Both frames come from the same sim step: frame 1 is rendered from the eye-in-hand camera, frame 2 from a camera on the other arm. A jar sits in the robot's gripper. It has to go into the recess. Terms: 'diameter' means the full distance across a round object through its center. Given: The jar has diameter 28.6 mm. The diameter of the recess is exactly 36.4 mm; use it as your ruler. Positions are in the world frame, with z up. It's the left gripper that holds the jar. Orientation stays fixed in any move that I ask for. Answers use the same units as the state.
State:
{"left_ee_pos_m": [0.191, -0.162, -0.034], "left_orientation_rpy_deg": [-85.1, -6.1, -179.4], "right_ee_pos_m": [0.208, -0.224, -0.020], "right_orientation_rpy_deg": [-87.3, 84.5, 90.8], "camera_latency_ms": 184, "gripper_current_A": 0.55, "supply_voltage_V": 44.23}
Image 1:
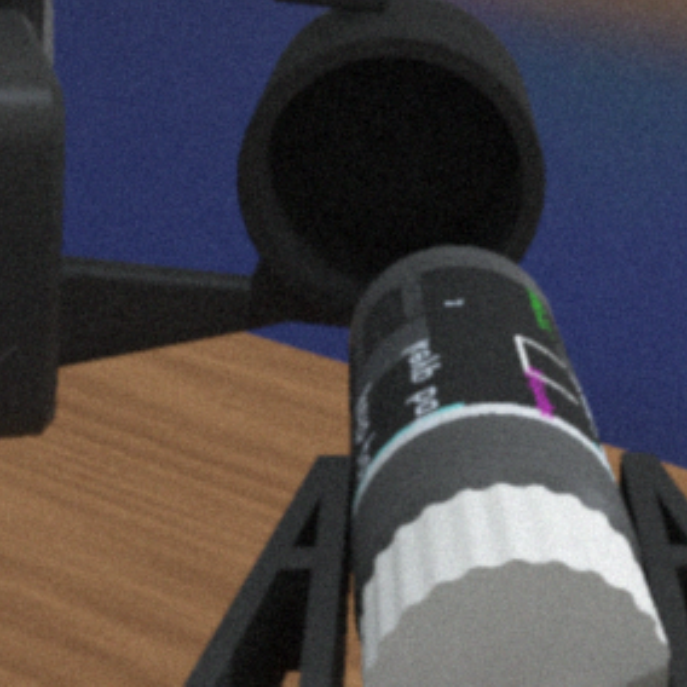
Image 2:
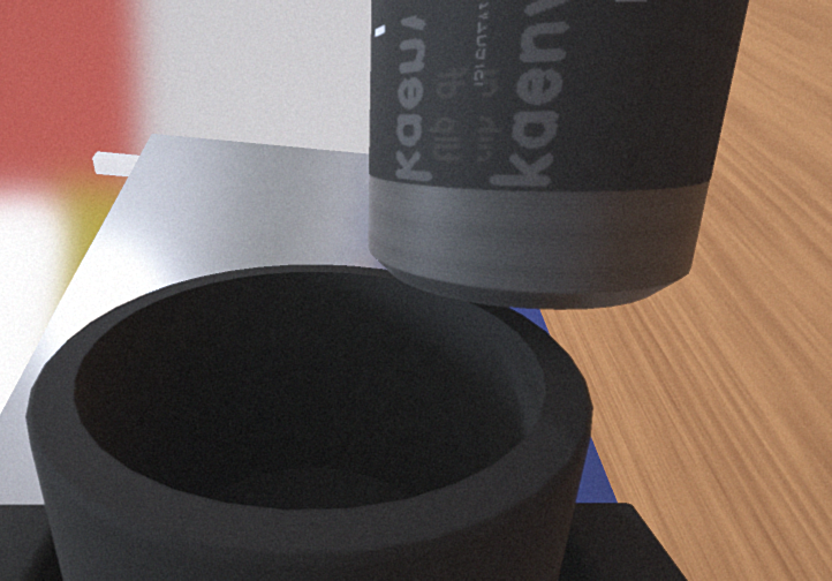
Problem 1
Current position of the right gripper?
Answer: [0.208, -0.224, -0.020]
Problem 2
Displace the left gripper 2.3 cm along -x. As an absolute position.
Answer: [0.168, -0.162, -0.034]
